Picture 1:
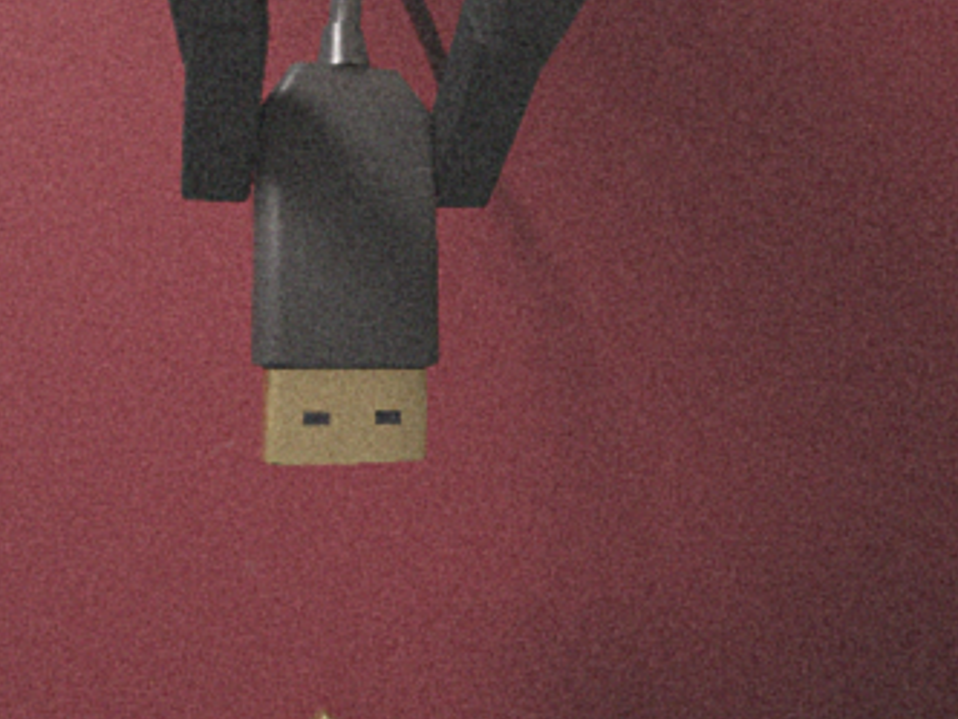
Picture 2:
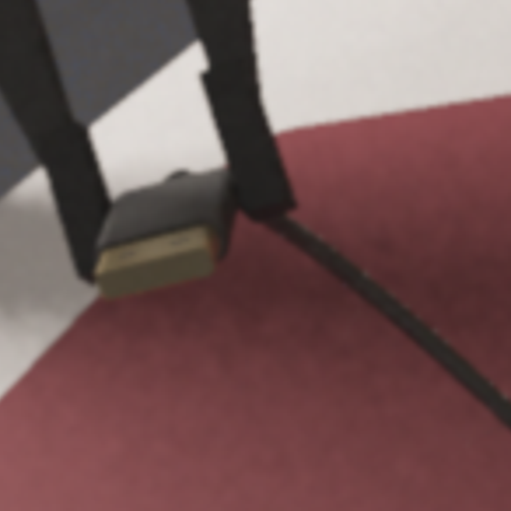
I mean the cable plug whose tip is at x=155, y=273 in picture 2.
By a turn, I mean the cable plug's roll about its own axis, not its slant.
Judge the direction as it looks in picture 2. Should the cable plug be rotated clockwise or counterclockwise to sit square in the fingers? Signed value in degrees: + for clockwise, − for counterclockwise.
-7

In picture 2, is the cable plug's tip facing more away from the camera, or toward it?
toward

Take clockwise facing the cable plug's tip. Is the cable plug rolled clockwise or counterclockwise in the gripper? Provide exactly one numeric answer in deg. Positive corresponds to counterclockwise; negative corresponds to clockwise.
-7

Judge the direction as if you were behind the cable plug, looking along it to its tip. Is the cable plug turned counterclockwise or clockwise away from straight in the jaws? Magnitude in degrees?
7° counterclockwise
